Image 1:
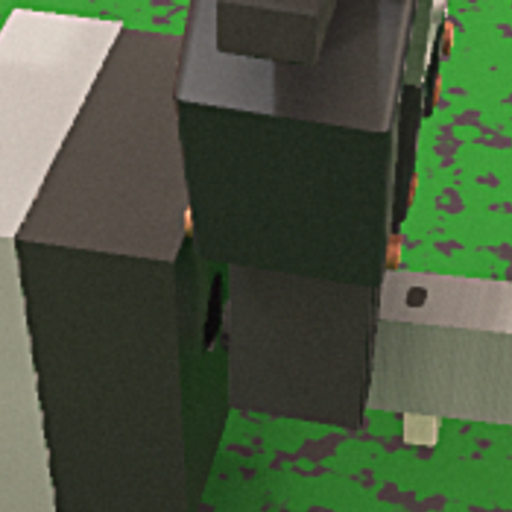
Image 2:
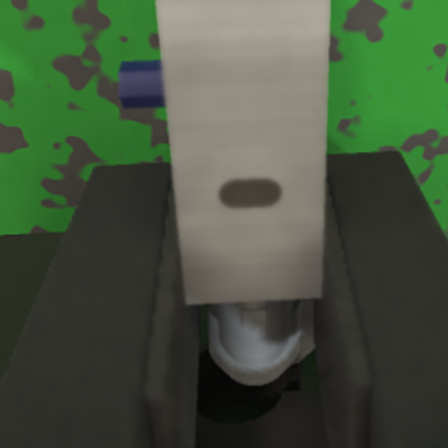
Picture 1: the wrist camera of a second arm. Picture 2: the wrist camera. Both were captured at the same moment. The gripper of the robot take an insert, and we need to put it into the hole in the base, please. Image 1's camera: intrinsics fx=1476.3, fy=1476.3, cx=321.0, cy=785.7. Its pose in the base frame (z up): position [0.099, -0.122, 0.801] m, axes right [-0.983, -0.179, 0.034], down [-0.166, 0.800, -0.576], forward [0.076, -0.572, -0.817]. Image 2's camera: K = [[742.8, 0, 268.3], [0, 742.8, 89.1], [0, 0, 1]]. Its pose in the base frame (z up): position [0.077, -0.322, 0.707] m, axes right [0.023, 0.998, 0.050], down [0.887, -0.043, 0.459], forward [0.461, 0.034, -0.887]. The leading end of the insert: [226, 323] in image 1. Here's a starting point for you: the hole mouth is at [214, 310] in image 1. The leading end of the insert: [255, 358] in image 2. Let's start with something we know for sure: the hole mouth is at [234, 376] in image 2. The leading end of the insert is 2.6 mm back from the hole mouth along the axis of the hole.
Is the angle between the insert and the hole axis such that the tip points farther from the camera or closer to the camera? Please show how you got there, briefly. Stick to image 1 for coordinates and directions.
If it were straight, the insert would be seen about 80° from end-on
It's seen about 78° from end-on
Its rear end leans 80 - 78 = 2° closer to the camera, so its tip points farther from the camera
=> farther
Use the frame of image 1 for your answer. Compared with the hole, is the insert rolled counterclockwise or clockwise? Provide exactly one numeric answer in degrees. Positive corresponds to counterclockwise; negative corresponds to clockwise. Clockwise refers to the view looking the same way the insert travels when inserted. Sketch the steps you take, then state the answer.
Across its tip, its midline runs from [225, 304] to [228, 341]
Matched to the hole, that would run from [225, 304] to [228, 341]
So it's rolled about 0°
=> 0
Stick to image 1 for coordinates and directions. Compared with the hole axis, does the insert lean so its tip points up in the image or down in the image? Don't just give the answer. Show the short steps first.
Tip at [226, 323]
30 mm back along its center line: [404, 342]
If it were straight, that would be at [404, 349]
The difference has a component of 6.3 px up in the image
At about 6.34 px/mm, that's 6.3 / 6.34 = 1.0 mm
Its rear end leans asin(1.0 / 30) = 2° that way, so its tip points down in the image
=> down
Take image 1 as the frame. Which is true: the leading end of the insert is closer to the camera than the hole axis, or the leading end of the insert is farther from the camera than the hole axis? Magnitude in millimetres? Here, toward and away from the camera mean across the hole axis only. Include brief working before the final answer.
Image 1: tip at [226, 323], hole at [214, 310]
Image 2: tip at [255, 358], hole at [234, 376]
Let g be the gap along the axis, d the offset away from image 1's camera, and s the offset downward in image 1
s ≈ 1.7 mm
In image 1 it looks 2.2 mm out along the axis: 0.98 g + 0.19 d = 2.2
In image 2 it looks 2.5 mm across the axis (right is positive): -0.76 d + 0.65 s = 2.5
Solving: g = 2.6 mm, d = -1.8 mm
=> closer, 1.8 mm
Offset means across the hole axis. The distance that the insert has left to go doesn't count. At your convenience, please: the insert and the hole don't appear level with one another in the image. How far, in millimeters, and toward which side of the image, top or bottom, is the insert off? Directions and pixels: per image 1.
Toward the bottom, 1.7 mm
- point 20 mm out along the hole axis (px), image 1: [332, 327]
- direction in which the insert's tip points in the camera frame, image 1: [-0.98, -0.14, 0.12]
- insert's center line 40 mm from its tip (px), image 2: [244, 58]
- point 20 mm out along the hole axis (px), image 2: [226, 244]
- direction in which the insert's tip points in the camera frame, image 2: [0.01, 0.87, 0.50]
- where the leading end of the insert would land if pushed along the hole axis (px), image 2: [256, 374]
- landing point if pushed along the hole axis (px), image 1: [211, 321]
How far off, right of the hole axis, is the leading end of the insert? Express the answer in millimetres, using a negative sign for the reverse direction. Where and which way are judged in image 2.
2.5
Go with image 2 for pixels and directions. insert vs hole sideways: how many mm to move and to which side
2.5 mm, left
